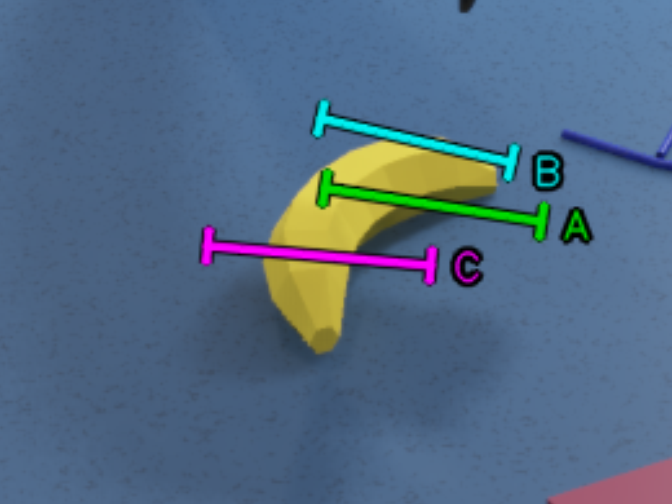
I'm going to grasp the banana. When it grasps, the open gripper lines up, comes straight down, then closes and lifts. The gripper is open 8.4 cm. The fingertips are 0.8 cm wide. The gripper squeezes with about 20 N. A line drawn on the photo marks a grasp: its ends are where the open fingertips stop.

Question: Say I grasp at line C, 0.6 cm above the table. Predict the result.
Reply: It's held firmly, and lifts cleanly.
